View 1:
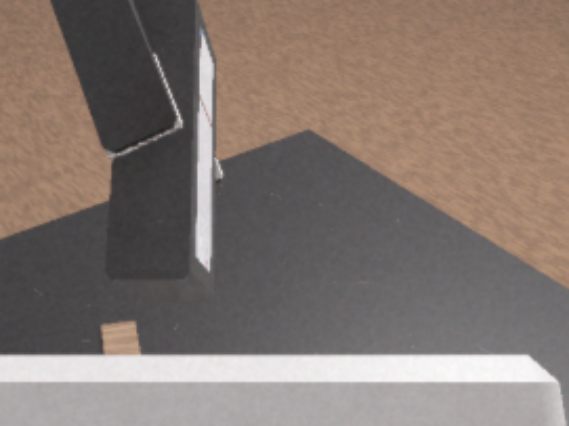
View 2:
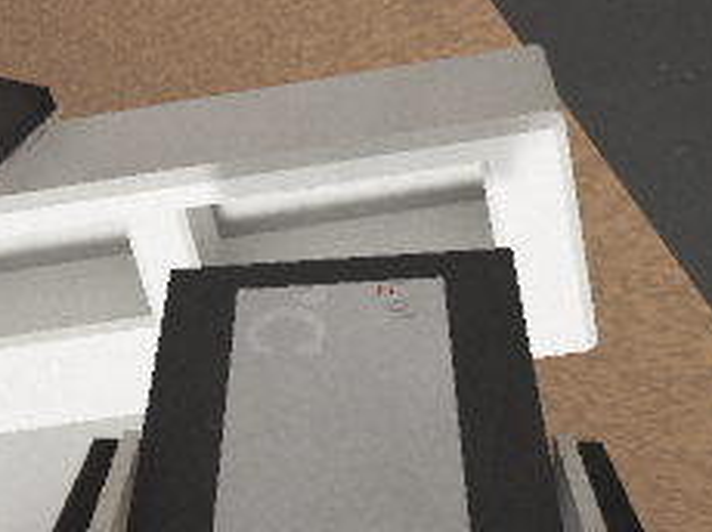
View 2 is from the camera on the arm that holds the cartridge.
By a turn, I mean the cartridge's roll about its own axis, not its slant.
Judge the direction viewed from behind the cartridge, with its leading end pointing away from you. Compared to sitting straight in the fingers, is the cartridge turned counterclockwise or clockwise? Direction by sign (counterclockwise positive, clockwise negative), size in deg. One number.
5
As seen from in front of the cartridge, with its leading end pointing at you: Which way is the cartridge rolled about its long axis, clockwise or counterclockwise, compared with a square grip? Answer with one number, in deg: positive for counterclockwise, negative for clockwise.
-5
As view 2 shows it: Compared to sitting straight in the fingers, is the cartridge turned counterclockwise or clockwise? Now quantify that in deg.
5° counterclockwise
